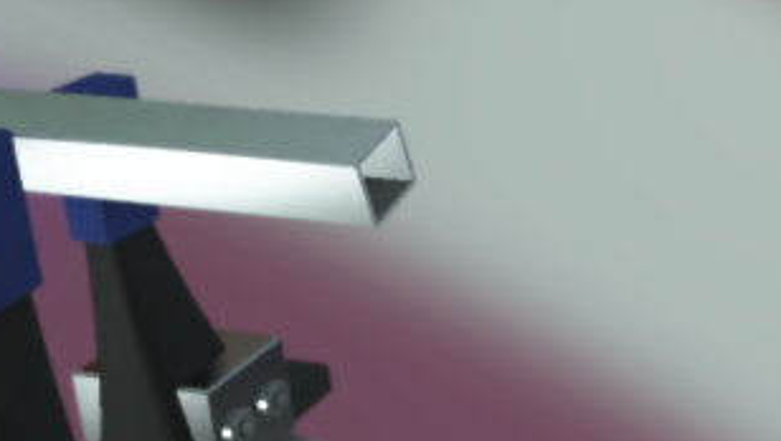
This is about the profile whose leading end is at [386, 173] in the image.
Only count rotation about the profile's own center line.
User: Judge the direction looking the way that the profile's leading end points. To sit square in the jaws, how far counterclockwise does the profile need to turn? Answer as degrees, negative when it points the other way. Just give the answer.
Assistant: 14
